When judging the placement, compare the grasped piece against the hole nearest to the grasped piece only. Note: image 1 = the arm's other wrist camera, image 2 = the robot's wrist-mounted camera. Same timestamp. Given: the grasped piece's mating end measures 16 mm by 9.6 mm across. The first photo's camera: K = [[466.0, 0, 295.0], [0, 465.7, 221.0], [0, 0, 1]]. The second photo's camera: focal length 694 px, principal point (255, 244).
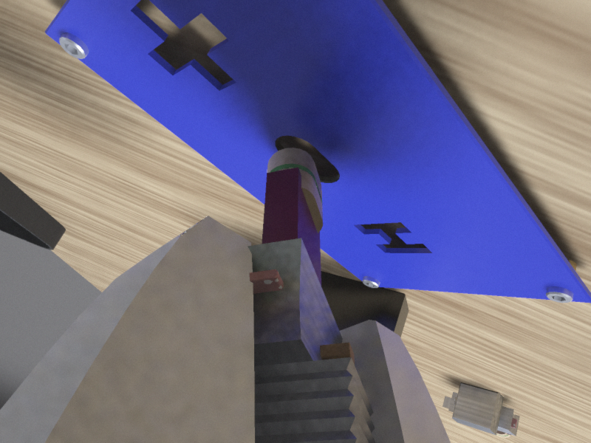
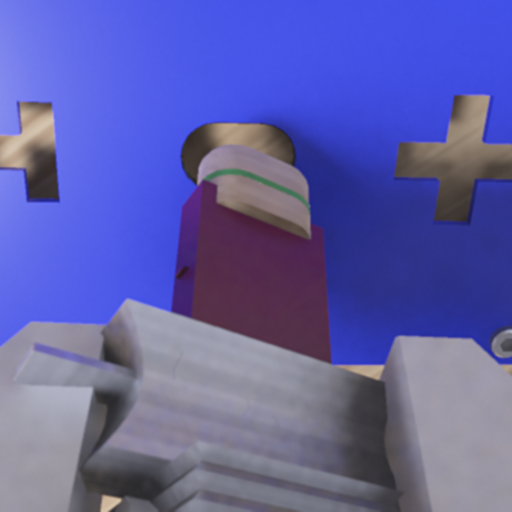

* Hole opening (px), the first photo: (307, 160)
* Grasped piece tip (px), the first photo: (295, 175)
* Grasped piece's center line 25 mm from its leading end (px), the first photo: (293, 277)
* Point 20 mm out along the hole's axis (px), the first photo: (271, 240)
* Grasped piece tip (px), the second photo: (254, 177)
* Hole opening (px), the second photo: (238, 157)
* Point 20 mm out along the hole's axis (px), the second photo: (245, 208)
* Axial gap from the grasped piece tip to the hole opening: 5.5 mm
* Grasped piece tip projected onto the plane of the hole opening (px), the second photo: (251, 165)
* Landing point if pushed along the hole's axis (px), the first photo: (304, 154)
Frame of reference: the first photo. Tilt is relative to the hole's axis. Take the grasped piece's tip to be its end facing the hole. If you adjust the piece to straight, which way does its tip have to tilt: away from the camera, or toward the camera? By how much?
Toward the camera, 20 degrees
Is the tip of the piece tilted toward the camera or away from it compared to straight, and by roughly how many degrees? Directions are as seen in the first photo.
Away from the camera, 20°
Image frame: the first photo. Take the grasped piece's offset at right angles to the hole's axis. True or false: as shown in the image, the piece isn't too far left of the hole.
False
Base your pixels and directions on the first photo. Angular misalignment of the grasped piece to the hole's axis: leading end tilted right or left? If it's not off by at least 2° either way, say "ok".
Left
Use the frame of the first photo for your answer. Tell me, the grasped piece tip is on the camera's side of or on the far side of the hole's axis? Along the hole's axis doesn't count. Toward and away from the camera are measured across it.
Camera's side
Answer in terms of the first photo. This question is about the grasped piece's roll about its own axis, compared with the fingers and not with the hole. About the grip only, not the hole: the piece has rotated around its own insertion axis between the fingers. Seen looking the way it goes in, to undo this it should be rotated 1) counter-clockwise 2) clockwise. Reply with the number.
1
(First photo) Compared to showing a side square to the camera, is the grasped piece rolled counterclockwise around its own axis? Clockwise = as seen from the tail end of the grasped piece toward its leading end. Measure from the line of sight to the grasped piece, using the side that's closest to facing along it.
Yes
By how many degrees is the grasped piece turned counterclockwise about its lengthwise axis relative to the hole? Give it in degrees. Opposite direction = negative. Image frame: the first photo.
-27
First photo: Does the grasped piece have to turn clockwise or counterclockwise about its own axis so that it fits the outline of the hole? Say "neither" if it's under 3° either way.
Counterclockwise
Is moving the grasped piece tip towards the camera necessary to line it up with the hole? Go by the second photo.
Yes
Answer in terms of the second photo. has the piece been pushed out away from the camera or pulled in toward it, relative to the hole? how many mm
pushed out away from the camera, 1.4 mm
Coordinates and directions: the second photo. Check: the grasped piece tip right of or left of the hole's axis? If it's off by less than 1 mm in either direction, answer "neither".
Right
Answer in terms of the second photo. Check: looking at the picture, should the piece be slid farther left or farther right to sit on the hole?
Farther left
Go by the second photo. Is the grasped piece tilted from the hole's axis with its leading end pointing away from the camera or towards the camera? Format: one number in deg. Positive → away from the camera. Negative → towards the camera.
-25
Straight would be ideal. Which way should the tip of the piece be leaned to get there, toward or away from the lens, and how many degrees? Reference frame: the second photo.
Away from the lens, 25°
